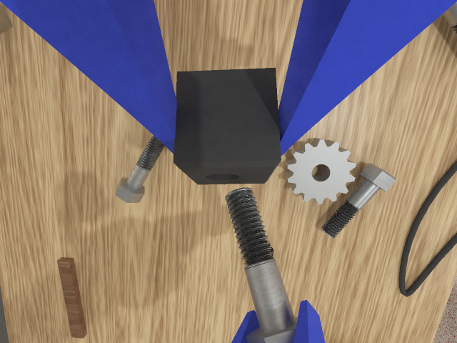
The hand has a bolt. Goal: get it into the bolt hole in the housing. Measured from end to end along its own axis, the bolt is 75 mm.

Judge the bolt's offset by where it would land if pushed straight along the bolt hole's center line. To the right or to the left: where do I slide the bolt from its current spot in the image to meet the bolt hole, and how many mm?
To the left, 8 mm

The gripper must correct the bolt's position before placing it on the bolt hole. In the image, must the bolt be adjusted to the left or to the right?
To the left

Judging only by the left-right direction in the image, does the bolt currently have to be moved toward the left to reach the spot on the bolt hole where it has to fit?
Yes

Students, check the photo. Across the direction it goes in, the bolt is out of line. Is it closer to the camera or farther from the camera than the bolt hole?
Farther

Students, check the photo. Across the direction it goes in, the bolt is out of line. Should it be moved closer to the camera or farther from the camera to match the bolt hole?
Closer

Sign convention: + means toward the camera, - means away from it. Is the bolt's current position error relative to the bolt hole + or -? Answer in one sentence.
The error is -.

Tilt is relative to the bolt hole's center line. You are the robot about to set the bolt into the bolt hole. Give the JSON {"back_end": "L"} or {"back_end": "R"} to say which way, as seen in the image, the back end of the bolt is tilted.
{"back_end": "R"}

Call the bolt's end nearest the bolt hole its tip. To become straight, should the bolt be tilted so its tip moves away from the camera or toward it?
It should be tilted so its tip moves toward the camera.

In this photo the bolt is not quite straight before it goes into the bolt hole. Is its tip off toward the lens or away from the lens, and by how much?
Away from the lens, 13°
